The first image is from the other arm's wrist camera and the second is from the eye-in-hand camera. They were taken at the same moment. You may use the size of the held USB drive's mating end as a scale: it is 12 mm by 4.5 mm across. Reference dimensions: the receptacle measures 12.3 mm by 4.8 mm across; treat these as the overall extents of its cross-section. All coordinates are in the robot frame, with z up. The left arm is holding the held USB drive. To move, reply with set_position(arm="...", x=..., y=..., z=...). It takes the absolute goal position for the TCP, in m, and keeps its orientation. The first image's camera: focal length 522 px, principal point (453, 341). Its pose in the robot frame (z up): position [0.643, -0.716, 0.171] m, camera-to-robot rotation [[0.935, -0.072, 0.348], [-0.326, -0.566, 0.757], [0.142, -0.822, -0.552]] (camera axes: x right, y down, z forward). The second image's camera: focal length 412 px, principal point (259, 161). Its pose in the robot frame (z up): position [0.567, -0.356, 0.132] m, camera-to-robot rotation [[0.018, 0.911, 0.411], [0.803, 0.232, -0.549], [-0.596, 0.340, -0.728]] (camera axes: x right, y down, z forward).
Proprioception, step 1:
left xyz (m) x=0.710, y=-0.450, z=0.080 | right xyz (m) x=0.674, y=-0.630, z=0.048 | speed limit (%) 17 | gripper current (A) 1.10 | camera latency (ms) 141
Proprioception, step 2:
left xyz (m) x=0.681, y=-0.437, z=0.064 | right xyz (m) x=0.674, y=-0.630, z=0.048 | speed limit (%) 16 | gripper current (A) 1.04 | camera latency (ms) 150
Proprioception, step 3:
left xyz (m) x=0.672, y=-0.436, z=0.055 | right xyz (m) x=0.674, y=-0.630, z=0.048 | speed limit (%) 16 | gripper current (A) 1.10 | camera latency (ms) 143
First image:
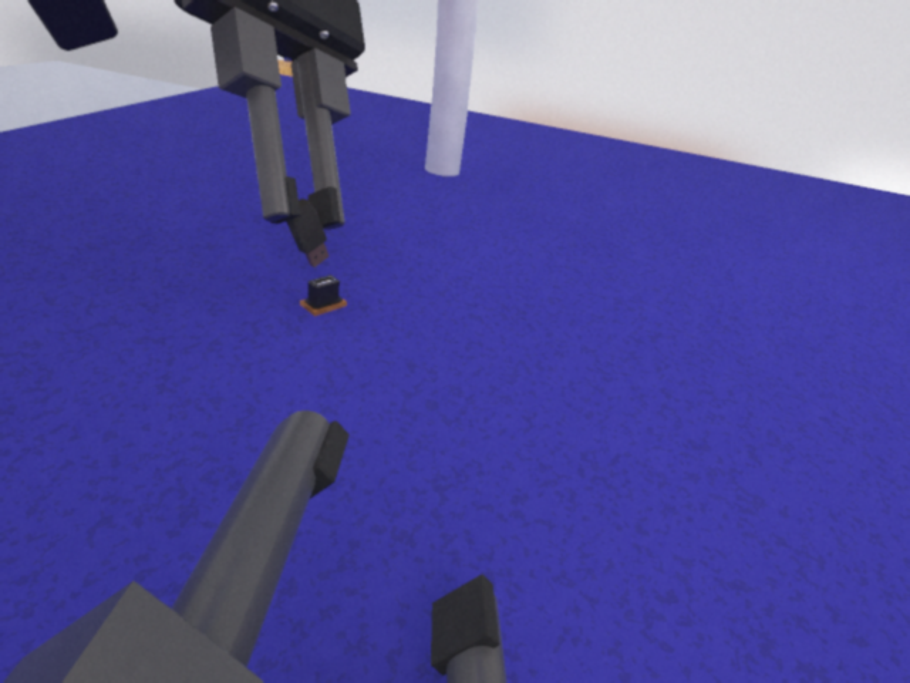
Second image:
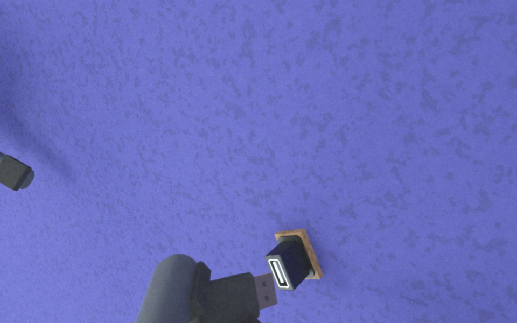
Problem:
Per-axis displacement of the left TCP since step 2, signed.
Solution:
x=-0.009, y=0.001, z=-0.009

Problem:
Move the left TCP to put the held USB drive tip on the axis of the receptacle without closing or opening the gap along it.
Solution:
set_position(arm="left", x=0.674, y=-0.440, z=0.055)

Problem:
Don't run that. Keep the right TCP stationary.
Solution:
set_position(arm="right", x=0.674, y=-0.630, z=0.048)
